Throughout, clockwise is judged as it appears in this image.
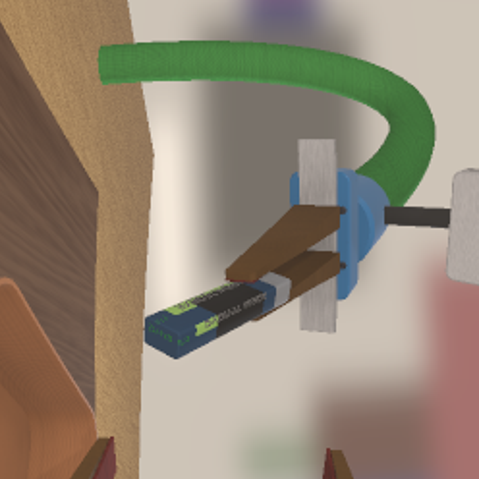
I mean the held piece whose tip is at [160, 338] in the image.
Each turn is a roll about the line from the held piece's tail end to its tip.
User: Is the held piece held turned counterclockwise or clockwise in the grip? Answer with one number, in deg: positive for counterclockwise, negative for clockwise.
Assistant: -12
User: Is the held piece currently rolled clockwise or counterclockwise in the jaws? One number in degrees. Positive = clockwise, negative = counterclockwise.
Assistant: 12
